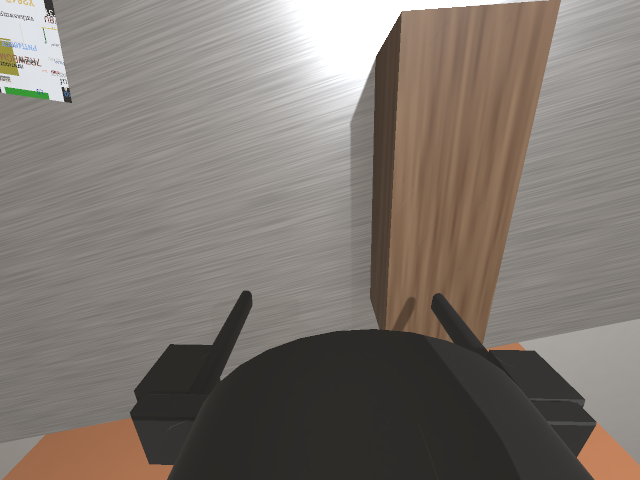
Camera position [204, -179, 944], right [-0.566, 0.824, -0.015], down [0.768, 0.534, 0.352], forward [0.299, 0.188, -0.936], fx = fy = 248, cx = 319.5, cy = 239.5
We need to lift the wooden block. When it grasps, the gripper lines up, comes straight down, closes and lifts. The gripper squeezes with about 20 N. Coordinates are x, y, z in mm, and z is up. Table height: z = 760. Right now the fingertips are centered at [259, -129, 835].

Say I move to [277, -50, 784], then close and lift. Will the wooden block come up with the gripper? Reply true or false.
false

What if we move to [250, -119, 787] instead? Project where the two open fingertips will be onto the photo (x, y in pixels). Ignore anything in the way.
[290, 256] and [422, 258]

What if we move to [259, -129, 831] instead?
[254, 293] and [427, 296]

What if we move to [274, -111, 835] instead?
[268, 331] and [436, 334]

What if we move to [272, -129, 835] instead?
[241, 313] and [414, 316]

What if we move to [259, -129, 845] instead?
[247, 309] and [438, 312]

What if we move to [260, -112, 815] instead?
[285, 294] and [437, 296]

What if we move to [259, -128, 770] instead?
[277, 250] and [397, 252]

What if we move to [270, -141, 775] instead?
[253, 254] and [376, 255]
